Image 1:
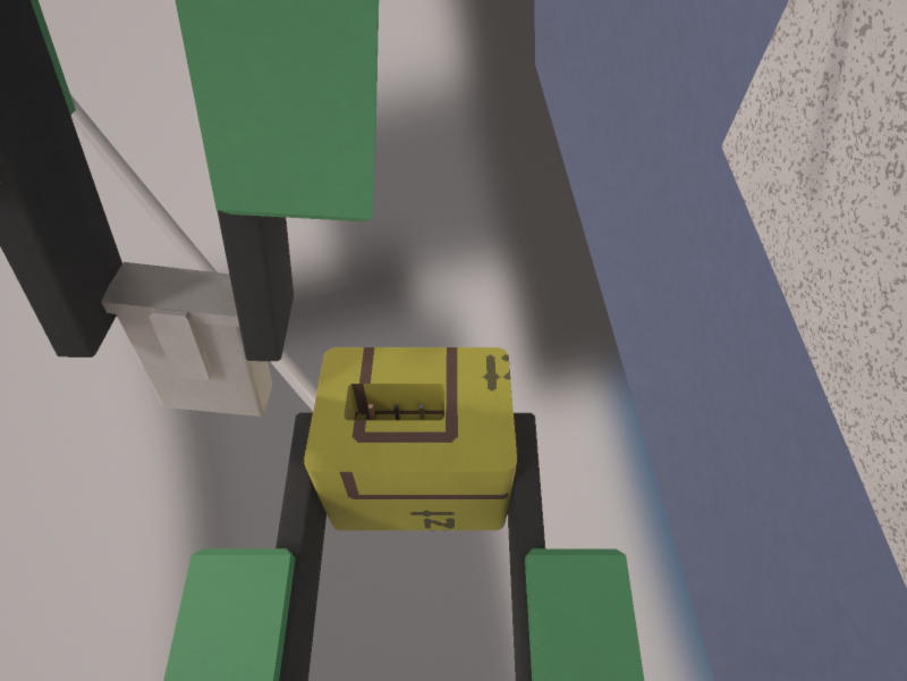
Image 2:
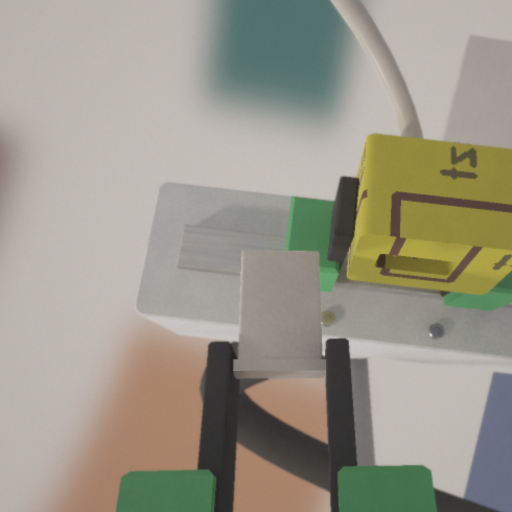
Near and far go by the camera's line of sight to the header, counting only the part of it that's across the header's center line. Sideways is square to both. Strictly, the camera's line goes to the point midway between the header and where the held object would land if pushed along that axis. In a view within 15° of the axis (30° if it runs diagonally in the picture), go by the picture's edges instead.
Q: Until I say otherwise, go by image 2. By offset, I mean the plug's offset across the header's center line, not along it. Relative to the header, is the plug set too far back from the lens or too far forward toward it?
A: Too far forward toward the lens, 3 mm.
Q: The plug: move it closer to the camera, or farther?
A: Farther
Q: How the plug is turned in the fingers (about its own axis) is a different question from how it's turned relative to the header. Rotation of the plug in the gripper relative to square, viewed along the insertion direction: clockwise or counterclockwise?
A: Clockwise
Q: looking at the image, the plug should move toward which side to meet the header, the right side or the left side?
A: the right side
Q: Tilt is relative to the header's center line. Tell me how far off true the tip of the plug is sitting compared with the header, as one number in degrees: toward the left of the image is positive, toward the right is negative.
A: 7°
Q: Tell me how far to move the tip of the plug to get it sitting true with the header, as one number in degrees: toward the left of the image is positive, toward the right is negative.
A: -7°
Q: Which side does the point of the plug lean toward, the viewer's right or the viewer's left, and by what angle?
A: The viewer's left, 7°
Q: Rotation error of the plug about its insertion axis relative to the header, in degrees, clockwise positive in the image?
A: +2
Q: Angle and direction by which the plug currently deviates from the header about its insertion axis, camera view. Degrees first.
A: 2° clockwise
